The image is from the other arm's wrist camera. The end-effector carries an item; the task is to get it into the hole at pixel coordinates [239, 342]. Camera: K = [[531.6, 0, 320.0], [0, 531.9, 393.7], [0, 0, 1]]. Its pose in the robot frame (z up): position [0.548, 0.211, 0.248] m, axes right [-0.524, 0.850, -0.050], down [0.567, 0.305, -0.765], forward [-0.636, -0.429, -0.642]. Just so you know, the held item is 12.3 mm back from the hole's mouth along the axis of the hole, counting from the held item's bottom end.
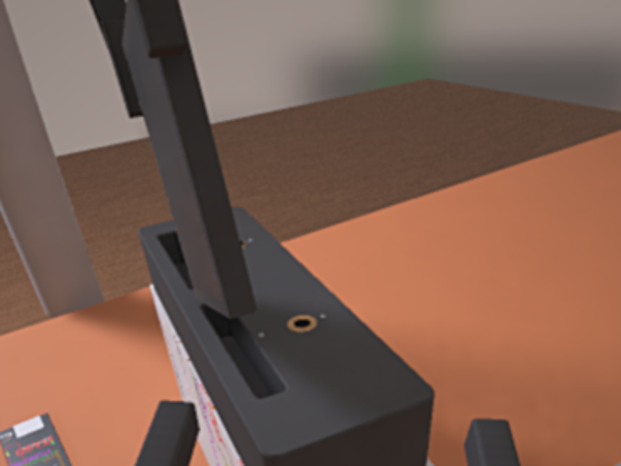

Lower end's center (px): x=222, y=303
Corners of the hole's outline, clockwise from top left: x=200, y=305, x=224, y=298, x=288, y=388, x=257, y=398
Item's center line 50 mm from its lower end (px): x=183, y=161
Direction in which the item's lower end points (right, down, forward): [0.21, 0.91, 0.35]
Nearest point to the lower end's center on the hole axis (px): x=234, y=314
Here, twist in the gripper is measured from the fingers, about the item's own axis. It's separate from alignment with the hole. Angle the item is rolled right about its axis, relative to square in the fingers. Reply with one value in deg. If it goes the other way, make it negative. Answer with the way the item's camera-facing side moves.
-1
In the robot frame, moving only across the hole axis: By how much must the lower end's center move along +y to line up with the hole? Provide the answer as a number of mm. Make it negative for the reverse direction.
8.5
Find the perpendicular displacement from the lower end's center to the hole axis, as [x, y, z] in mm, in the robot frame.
[3.9, 8.5, 0.0]
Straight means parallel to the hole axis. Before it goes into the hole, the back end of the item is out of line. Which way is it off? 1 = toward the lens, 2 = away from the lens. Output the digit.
2
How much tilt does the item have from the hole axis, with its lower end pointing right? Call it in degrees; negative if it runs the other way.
5
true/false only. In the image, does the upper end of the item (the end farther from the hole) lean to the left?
true
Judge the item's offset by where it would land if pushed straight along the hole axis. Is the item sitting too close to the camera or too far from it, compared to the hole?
Too far
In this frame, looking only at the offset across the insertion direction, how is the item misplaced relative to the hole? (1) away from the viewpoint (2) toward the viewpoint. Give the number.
1
